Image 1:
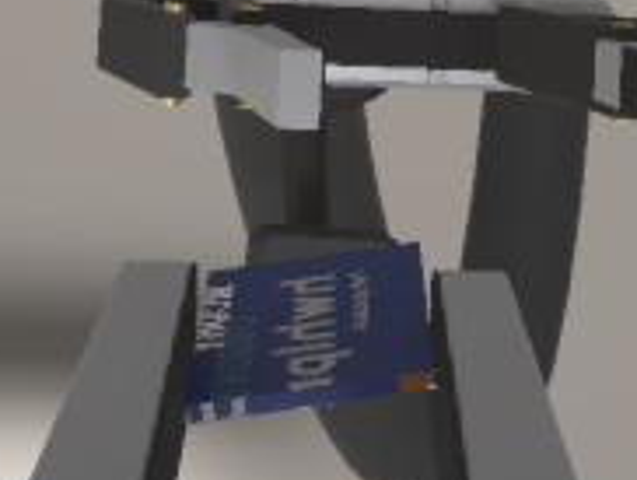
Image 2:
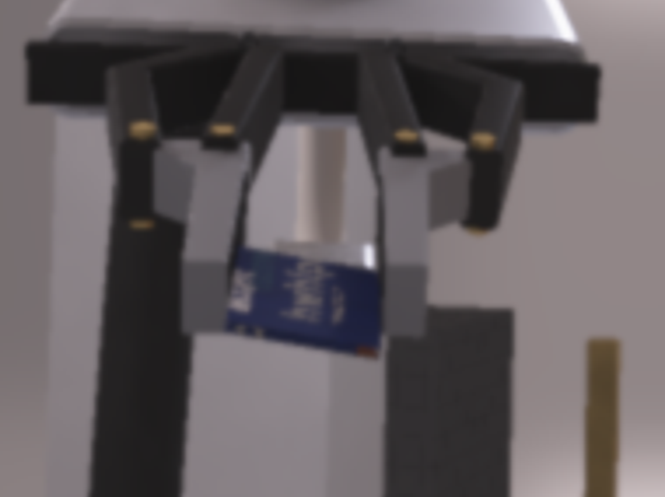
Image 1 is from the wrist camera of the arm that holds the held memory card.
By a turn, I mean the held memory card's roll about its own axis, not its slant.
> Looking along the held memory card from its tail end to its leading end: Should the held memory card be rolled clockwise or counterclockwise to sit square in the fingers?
clockwise
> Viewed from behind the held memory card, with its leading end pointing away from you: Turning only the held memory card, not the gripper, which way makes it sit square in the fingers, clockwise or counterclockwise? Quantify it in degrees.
clockwise, 10°
